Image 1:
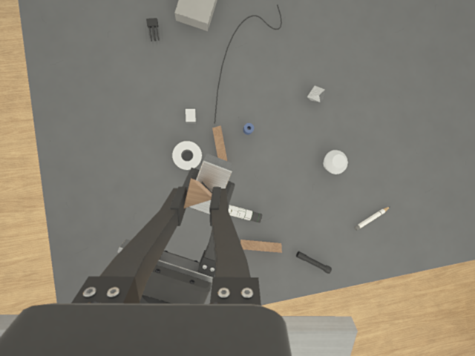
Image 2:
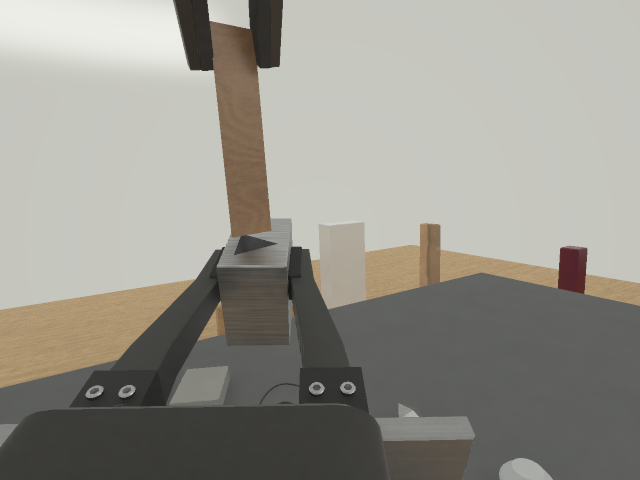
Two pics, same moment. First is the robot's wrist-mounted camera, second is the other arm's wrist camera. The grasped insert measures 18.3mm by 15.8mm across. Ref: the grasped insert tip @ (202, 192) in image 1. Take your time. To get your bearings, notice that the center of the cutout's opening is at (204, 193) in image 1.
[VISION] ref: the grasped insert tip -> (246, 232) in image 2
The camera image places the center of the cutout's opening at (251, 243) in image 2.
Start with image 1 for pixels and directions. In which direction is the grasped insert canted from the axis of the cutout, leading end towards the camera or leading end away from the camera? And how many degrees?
17 degrees away
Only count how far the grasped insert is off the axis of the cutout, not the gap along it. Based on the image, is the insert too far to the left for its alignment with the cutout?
Yes
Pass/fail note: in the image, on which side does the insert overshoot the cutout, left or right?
Left
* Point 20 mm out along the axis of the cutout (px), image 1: (202, 200)
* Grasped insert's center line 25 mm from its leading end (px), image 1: (200, 193)
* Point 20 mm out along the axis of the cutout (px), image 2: (247, 199)
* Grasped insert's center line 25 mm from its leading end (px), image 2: (240, 172)
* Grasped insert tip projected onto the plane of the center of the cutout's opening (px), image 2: (247, 242)
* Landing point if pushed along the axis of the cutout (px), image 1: (202, 191)
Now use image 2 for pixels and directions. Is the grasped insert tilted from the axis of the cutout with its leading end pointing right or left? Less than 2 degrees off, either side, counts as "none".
none
